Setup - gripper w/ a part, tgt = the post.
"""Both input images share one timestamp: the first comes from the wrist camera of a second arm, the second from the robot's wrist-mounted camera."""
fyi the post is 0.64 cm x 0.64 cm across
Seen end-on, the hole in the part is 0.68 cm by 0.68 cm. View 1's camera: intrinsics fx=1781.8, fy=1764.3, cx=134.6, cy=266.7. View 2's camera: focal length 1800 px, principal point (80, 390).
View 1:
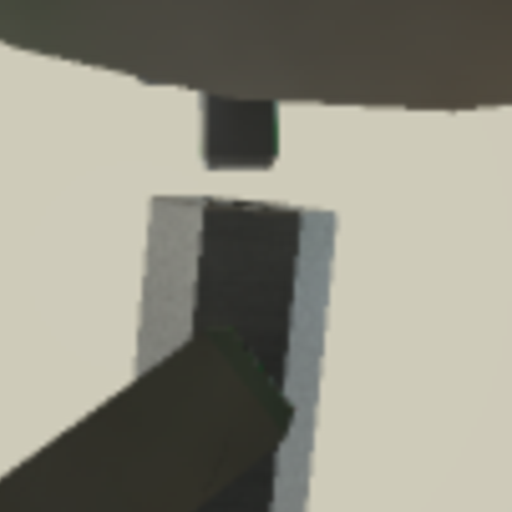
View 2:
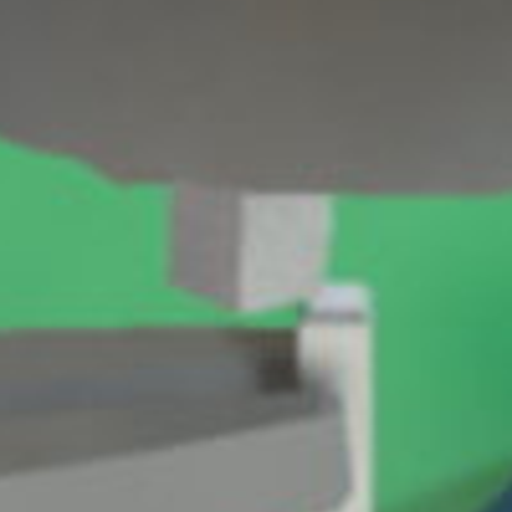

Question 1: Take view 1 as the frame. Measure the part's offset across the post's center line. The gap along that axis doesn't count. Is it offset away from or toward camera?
Toward
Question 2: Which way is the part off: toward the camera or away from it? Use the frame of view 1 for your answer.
Toward the camera, 7.1 mm.
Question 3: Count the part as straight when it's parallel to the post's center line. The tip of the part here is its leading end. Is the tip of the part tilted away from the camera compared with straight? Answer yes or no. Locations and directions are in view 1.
no
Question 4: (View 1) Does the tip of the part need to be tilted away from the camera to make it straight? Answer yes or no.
yes
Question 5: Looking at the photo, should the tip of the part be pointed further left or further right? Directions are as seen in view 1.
It should be pointed further left.
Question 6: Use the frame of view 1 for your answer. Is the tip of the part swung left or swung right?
It's swung right.
